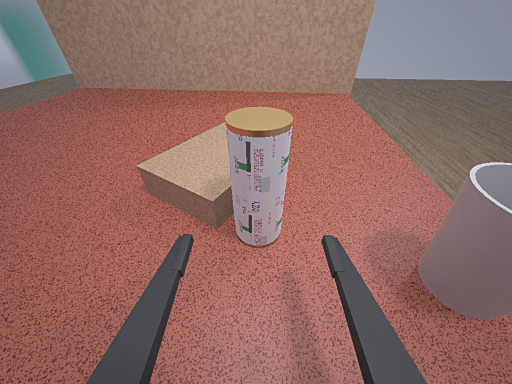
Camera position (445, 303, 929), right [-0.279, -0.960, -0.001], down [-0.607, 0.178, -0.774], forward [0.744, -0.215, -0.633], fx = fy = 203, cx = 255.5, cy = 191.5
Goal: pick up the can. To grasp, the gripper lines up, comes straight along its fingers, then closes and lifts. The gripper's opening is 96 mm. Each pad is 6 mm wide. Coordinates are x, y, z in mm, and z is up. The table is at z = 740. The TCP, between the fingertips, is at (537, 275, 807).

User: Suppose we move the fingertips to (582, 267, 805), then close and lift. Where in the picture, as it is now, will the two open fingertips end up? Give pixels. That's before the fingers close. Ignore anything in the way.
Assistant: (200, 198) and (304, 198)

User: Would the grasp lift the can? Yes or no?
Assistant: No
